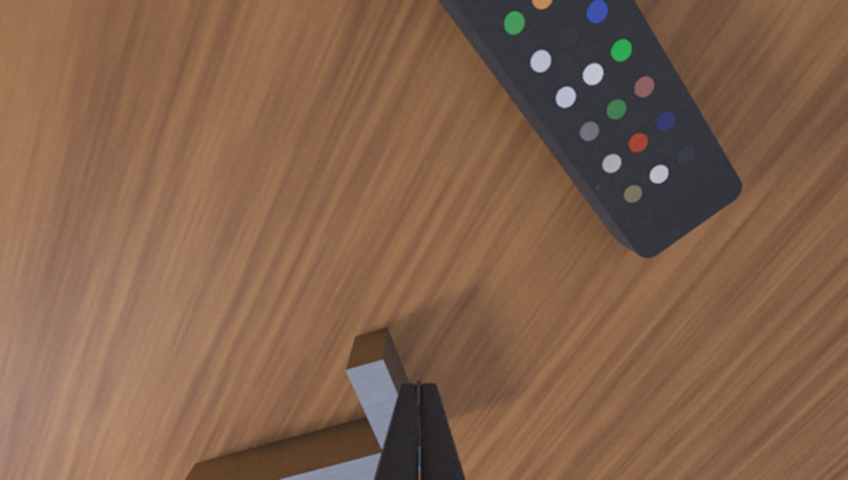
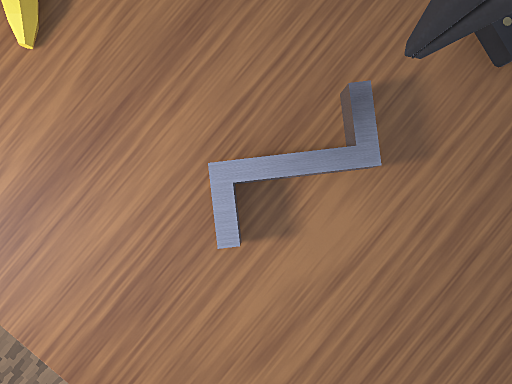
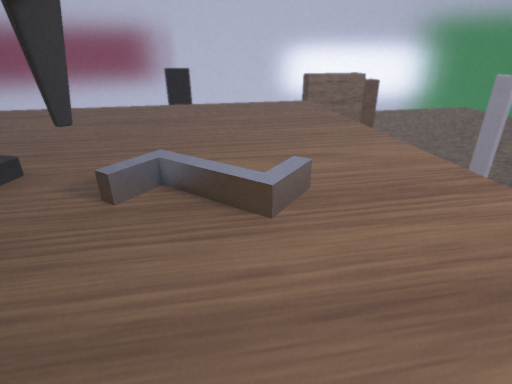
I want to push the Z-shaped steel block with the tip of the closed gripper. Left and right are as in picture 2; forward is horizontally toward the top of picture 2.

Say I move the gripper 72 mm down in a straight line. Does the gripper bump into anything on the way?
Yes
